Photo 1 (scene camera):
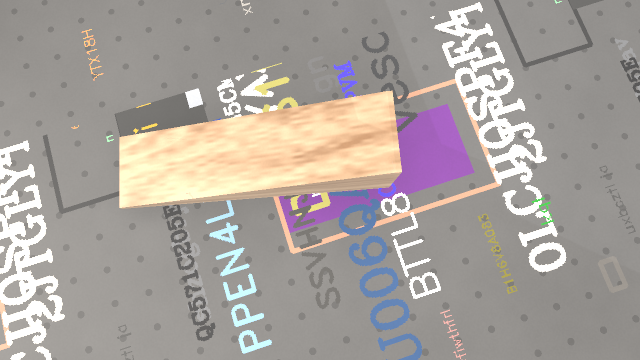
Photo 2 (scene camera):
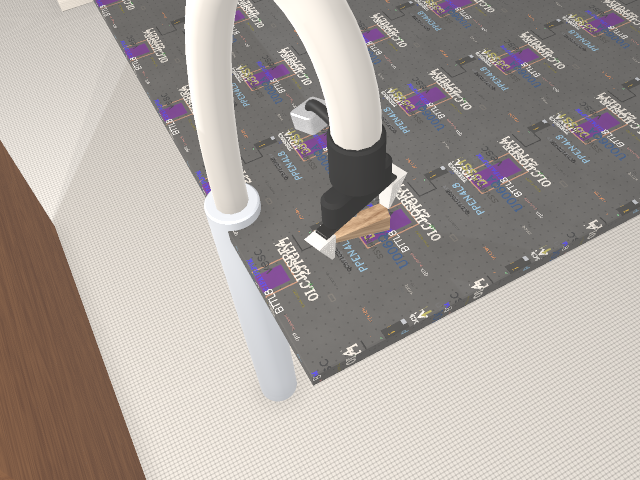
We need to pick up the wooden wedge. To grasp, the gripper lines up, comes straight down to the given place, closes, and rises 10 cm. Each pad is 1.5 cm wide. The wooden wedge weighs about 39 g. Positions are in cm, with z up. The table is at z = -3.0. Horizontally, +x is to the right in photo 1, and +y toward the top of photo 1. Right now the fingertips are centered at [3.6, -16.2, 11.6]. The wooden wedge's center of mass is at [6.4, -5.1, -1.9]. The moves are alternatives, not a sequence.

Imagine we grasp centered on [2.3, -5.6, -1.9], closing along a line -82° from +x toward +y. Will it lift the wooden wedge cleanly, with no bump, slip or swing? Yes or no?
Yes

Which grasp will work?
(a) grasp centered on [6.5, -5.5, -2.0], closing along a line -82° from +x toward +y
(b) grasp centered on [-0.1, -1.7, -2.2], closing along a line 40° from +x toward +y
(a)

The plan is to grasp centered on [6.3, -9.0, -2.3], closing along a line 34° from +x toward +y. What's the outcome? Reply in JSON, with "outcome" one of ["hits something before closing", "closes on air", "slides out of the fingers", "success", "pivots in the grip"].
{"outcome": "hits something before closing"}
